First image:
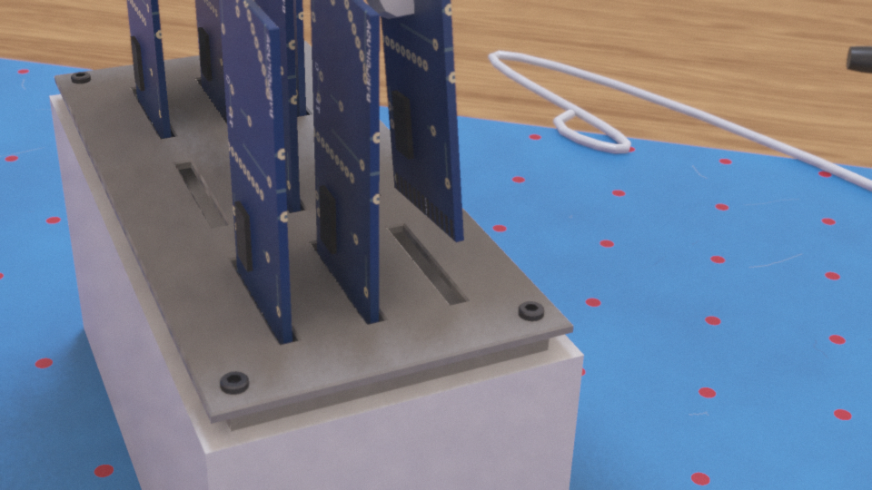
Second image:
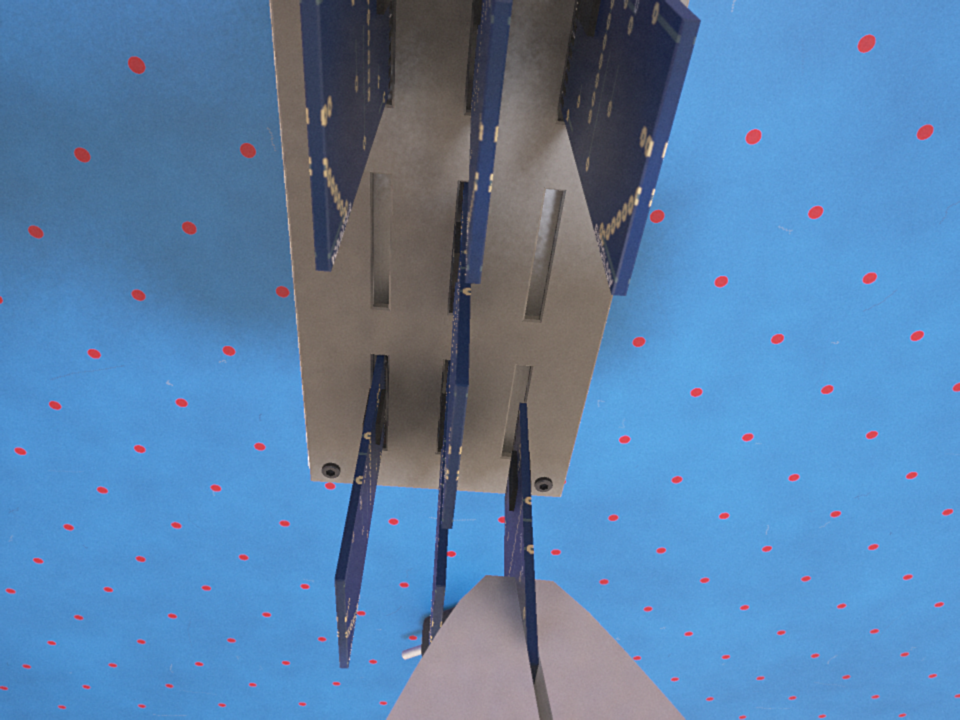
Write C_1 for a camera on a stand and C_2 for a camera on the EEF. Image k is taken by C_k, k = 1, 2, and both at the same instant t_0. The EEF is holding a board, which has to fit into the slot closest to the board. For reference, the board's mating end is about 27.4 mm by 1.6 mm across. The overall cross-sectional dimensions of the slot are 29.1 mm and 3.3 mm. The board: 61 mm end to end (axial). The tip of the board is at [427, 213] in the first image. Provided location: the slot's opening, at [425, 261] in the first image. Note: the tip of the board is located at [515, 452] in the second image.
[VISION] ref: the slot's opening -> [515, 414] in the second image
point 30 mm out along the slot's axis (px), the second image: [521, 518]
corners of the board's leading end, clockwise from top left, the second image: [519, 402], [527, 402], [511, 498], [504, 497]

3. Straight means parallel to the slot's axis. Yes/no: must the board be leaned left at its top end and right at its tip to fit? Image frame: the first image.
no

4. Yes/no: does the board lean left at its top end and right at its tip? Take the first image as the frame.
yes
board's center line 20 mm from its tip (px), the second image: [516, 517]
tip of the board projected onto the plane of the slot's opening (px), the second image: [513, 418]
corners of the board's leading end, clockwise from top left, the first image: [394, 188], [402, 186], [464, 241], [455, 243]
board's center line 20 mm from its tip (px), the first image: [420, 109]

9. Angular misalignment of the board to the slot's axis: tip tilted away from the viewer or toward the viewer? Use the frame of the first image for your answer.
toward

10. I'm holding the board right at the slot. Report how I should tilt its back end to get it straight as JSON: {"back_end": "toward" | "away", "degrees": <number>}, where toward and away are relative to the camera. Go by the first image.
{"back_end": "toward", "degrees": 5}

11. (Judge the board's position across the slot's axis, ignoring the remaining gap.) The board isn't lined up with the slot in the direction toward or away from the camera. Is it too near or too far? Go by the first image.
Too near

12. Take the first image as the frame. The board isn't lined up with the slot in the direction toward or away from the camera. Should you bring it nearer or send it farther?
Farther
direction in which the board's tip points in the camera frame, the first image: [0.06, 0.90, 0.44]
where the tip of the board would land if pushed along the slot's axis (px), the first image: [426, 265]
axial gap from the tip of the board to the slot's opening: 0.0110 m
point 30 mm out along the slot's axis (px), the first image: [429, 115]
